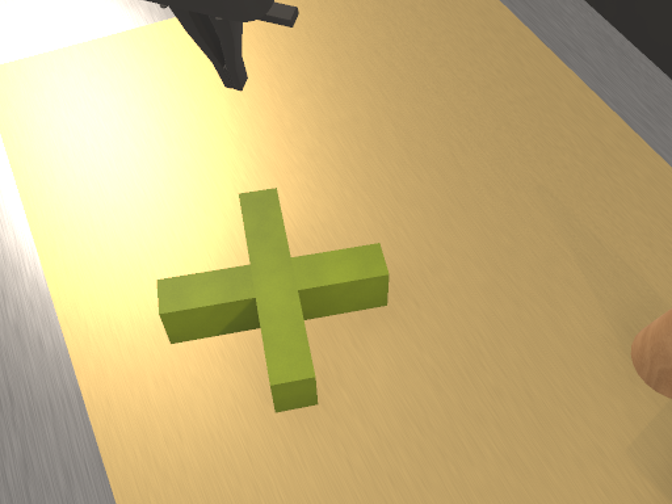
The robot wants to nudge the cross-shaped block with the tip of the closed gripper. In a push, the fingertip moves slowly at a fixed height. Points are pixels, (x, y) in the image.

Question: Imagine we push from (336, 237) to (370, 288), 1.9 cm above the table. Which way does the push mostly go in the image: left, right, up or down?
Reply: down

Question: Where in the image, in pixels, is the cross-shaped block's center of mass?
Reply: (276, 293)

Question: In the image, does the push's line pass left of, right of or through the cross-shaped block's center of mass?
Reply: Right of it

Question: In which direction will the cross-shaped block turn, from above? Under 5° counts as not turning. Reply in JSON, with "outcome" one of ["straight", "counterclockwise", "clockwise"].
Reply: {"outcome": "clockwise"}
